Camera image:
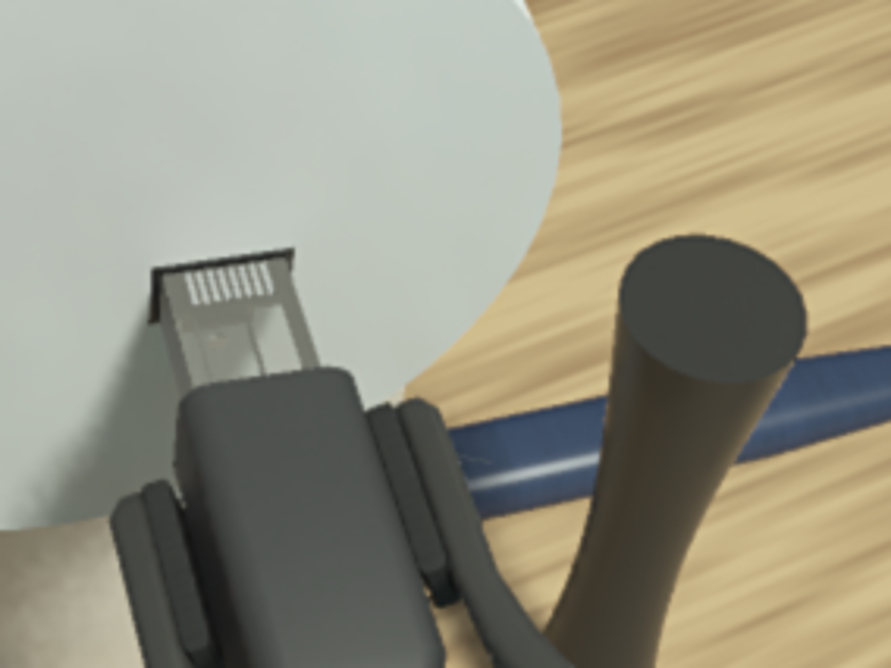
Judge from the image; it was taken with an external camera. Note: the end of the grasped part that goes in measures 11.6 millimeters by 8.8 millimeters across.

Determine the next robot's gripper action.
It's lined up and straight, so slide it straight in.
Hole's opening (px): [220, 285]
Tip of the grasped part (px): [221, 287]
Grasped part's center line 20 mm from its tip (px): [275, 465]
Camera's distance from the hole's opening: 23.0 cm
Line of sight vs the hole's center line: 53.9°
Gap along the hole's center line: 0.2 mm
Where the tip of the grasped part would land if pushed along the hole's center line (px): [220, 285]
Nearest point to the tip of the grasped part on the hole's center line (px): [221, 287]
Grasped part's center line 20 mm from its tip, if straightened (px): [275, 466]
